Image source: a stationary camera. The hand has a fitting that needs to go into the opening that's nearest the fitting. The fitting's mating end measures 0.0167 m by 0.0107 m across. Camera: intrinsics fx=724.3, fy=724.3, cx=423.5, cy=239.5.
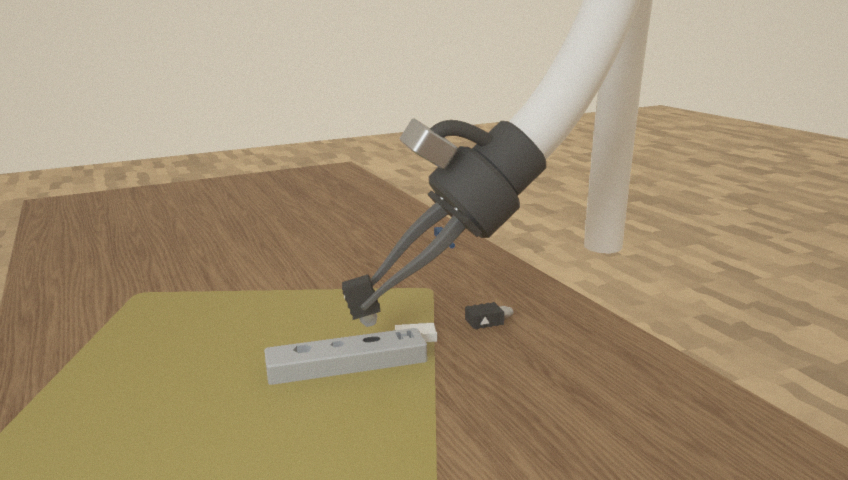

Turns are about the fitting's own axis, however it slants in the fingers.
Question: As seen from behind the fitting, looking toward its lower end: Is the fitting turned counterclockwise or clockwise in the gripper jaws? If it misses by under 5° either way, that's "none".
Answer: clockwise

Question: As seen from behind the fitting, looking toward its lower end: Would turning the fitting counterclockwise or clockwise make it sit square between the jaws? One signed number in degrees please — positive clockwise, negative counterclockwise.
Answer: -15
